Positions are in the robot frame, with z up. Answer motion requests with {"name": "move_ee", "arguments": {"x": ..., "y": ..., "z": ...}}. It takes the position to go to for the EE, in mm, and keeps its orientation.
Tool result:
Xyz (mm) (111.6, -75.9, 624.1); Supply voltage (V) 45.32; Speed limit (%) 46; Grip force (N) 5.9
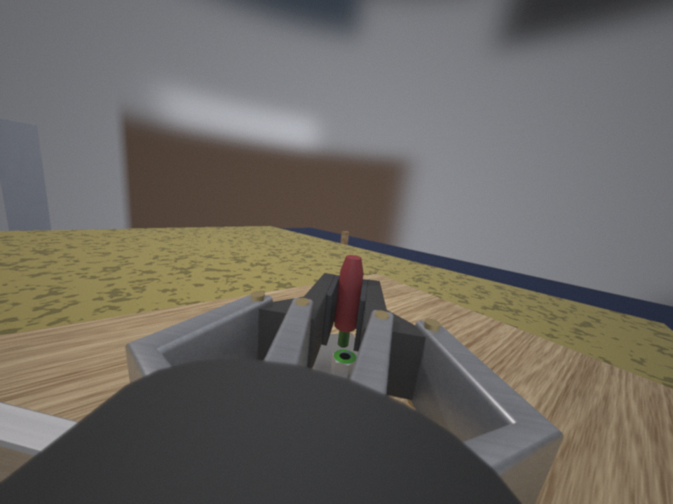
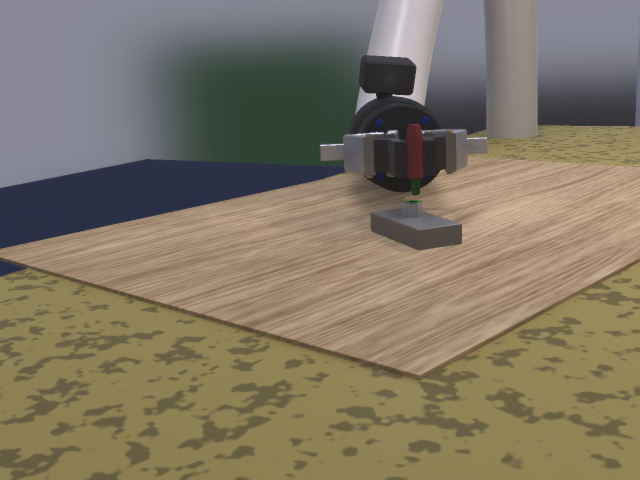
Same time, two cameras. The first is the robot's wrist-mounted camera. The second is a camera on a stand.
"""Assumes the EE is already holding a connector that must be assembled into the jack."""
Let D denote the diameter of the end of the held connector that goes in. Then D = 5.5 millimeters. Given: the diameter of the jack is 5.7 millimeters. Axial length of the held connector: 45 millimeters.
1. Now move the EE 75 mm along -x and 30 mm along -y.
{"name": "move_ee", "arguments": {"x": 36.6, "y": -105.9, "z": 624.1}}
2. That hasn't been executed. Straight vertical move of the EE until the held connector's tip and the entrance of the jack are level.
{"name": "move_ee", "arguments": {"x": 111.6, "y": -75.9, "z": 619.4}}
